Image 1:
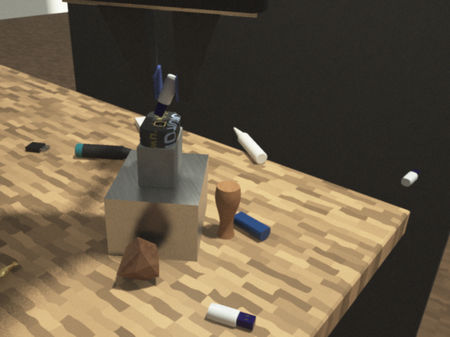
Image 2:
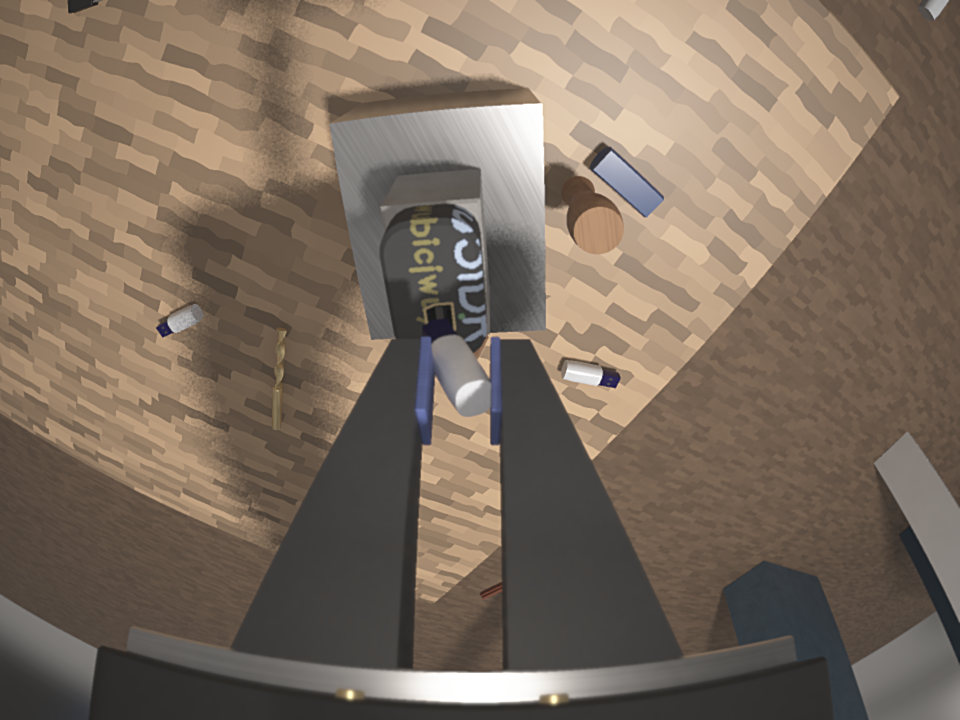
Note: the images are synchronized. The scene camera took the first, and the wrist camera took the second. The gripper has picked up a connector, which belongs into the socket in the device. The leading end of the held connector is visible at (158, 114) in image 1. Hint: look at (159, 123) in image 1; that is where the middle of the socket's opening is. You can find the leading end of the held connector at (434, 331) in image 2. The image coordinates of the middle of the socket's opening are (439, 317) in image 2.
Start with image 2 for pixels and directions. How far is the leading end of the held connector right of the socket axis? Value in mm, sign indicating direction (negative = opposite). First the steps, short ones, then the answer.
Tip at (434, 331), socket at (439, 317)
Gap along the axis ≈ 8.0 mm
Pushed straight in, it lands at (436, 317)
Its miss has a component of 3.1 px left
Scale that way ≈ 3.33 px/mm
Offset = 3.1 / 3.33 = 0.9 mm
Answer: -0.9
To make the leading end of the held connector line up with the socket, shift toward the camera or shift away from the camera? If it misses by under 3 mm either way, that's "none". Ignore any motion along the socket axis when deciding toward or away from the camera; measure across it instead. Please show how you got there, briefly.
Image 2: tip at (434, 331), socket at (439, 317)
Image 1: tip at (158, 114), socket at (159, 123)
Let g be the gap along the axis, d the offset away from image 2's camera, and s the offset to the right in image 2
s ≈ -0.9 mm
In image 2 it looks 4.4 mm out along the axis: 0.52 g + 0.85 d = 4.4
In image 1 it looks 7.5 mm out along the axis: 0.93 g - 0.34 d - 0.16 s = 7.5
Solving: g = 8.0 mm, d = 0.3 mm
Answer: none
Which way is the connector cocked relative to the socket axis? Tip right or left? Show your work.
Tip at (434, 331)
30 mm back along its center line: (470, 390)
If it were straight, that would be at (424, 399)
The difference has a component of 43.9 px right
At about 4.16 px/mm, that's 43.9 / 4.16 = 10.6 mm
Its tail end leans asin(10.6 / 30) = 21° that way, so its tip points left
Answer: left
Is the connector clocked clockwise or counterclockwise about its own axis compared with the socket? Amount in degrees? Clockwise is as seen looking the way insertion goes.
clockwise, 4 degrees
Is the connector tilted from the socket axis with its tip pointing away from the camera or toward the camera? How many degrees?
away, 6 degrees
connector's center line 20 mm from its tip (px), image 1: (167, 92)
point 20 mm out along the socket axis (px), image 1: (159, 100)
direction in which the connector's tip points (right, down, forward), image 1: [-0.41, 0.81, 0.42]
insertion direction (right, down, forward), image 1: [-0.05, 0.89, 0.46]
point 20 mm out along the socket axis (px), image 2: (434, 356)
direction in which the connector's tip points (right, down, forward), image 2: [-0.36, -0.52, 0.78]
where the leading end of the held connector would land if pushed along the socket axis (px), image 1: (158, 123)
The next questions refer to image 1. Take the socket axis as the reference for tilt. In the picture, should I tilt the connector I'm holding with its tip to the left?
No
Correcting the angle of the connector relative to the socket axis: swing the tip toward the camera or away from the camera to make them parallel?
toward
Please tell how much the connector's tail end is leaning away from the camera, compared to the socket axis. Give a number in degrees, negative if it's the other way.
-3
